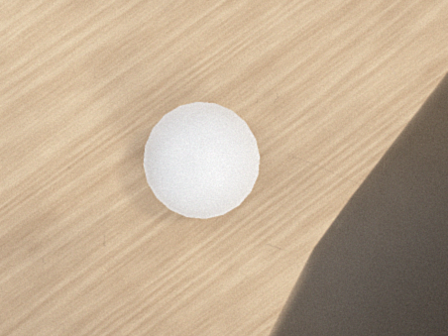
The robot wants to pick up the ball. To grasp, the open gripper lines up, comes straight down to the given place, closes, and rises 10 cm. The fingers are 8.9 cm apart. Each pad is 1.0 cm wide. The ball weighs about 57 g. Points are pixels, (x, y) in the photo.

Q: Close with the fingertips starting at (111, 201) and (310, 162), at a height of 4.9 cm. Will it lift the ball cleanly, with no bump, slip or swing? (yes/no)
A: no
